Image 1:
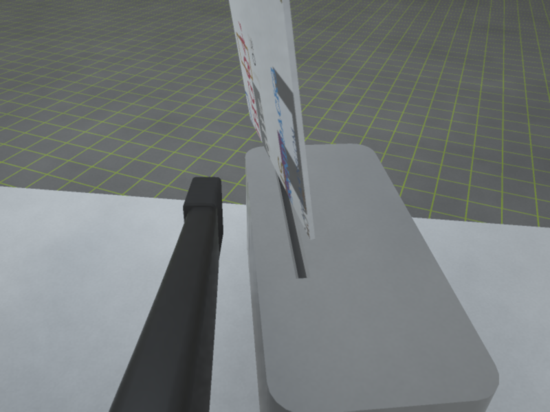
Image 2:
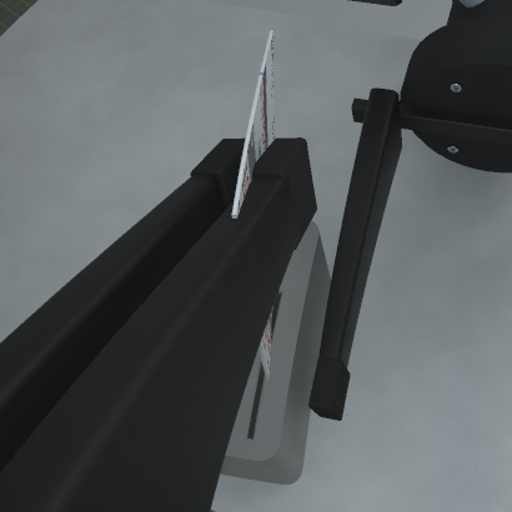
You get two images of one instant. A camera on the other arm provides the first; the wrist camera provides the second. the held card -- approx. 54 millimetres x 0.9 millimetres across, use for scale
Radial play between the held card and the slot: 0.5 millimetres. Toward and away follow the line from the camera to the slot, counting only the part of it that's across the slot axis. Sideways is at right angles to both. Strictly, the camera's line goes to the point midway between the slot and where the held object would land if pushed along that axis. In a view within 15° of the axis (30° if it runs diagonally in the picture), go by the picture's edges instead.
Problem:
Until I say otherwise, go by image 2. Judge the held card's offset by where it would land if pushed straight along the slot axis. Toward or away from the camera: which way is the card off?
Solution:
Away from the camera

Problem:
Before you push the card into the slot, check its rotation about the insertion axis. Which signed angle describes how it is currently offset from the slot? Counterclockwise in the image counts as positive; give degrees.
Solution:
+8°

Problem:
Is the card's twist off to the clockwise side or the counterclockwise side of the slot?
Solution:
counterclockwise

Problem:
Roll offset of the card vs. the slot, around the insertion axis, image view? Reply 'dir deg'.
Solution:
ccw 8

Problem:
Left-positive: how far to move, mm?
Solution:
11.9 mm

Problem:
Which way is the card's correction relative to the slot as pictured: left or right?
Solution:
Left

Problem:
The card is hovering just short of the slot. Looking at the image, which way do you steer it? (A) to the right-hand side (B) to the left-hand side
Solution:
B

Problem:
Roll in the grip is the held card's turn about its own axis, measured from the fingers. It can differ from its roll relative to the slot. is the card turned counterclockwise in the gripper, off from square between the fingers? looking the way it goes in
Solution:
yes

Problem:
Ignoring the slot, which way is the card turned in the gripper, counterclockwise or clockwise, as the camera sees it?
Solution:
It's turned counterclockwise in the gripper.

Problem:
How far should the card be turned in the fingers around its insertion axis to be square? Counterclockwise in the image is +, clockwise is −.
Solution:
-8°

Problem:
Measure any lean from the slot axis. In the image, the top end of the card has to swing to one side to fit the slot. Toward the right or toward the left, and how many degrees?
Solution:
Toward the left, 7°

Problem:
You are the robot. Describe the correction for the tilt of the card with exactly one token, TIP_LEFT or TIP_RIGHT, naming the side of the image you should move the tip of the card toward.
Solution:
TIP_RIGHT
